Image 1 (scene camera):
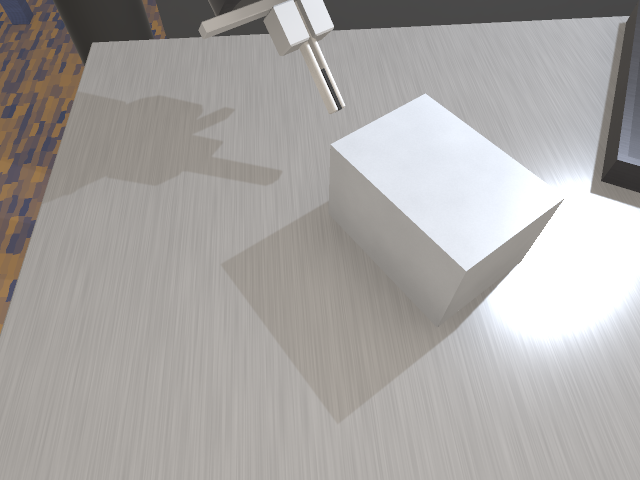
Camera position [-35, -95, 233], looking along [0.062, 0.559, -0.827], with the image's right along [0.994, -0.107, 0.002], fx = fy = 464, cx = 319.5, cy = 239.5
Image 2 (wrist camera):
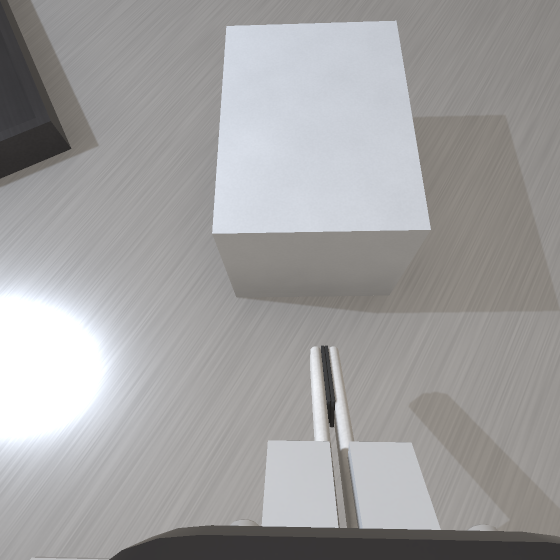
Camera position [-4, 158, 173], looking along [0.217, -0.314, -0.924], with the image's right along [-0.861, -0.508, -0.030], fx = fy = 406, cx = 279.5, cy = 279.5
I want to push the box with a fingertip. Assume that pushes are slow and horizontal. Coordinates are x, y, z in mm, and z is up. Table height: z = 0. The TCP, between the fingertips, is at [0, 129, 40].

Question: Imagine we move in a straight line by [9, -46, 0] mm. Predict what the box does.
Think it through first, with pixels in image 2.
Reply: The push goes from [323, 357] to [360, 235].
In image 2, it goes mostly up.
The center of mass is at [311, 167]. Projected to the push's height, it's at [312, 150].
The push's line passes right of the center of mass.
Pushing up, right of the center of mass, turns it counterclockwise.
Answer: It slides, and turns counterclockwise by about 5° (seen from above).

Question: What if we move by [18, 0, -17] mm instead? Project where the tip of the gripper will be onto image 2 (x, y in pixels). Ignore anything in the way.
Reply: [277, 342]

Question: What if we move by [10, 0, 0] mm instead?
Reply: [297, 342]
